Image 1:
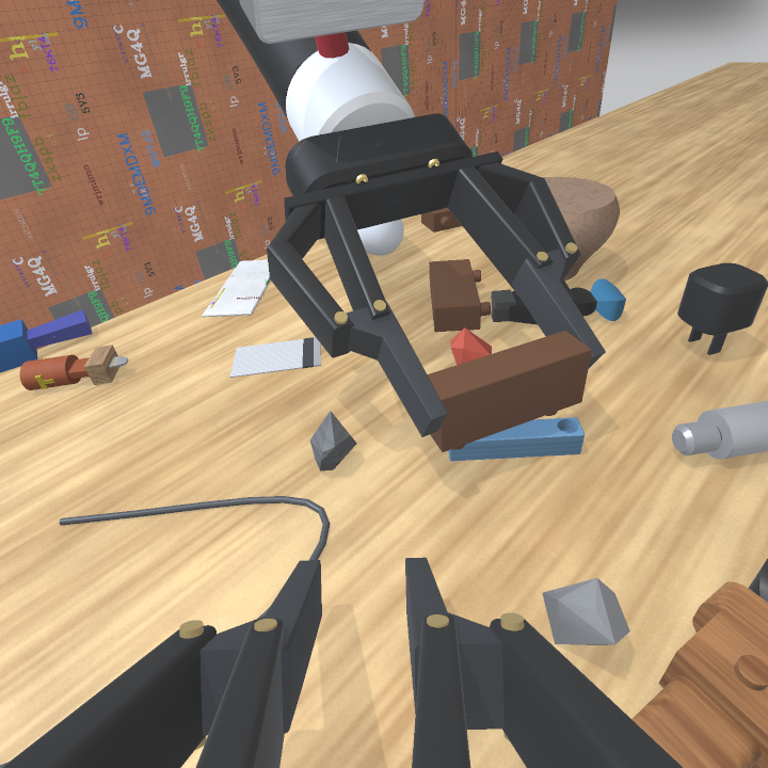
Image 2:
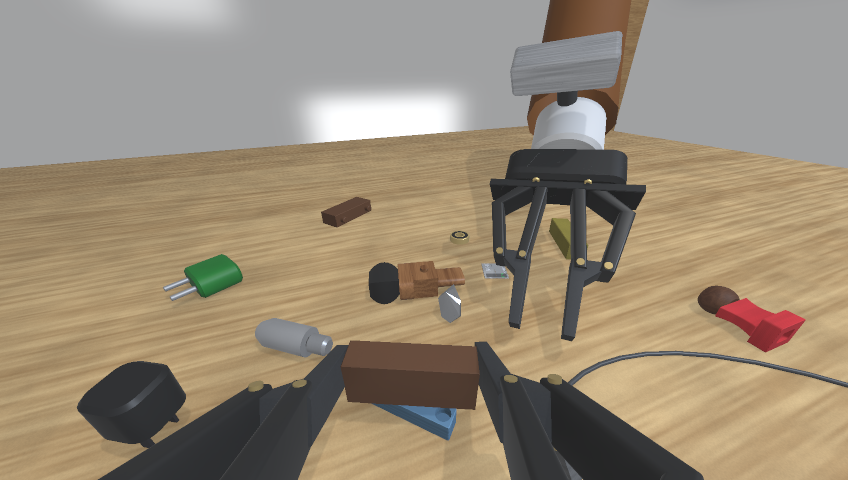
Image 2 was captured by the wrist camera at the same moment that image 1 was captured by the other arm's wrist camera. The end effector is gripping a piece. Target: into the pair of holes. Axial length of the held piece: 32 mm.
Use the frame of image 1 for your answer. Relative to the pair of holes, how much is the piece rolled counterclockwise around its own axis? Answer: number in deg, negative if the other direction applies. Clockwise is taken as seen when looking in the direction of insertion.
+22

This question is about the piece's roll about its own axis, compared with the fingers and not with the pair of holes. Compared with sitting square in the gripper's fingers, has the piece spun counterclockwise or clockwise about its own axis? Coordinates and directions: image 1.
clockwise

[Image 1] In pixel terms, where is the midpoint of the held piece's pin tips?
(503, 426)

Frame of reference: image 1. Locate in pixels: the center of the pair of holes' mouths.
(514, 429)

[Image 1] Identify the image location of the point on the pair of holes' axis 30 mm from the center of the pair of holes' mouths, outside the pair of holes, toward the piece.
(520, 368)

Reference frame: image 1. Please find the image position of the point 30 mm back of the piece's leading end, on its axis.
(507, 367)

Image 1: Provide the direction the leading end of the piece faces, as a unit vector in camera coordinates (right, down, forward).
[0.10, 0.78, 0.62]

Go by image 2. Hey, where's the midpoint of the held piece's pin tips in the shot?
(412, 399)

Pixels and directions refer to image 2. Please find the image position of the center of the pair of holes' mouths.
(405, 396)

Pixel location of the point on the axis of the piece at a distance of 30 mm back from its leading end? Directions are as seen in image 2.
(411, 358)

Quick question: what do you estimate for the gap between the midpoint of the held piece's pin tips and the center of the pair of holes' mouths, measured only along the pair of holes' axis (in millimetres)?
1 mm

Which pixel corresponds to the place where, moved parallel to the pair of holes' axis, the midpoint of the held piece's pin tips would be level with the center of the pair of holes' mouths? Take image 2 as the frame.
(412, 400)

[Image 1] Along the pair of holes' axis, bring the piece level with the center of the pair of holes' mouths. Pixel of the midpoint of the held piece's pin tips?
(502, 428)

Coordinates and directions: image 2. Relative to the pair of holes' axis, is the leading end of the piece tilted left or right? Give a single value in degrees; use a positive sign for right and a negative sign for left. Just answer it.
-1
